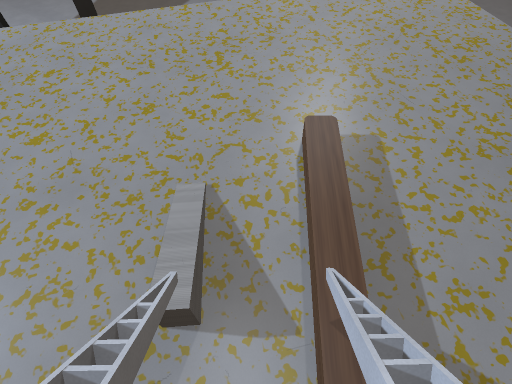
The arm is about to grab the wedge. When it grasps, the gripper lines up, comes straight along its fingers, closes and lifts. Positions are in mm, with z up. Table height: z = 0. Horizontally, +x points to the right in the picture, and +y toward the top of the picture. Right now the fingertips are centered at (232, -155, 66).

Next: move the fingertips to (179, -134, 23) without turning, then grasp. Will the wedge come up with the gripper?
Yes.

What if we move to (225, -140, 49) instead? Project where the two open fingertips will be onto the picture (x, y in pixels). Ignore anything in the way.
(175, 261) and (303, 258)

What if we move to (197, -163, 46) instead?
(110, 309) and (247, 306)
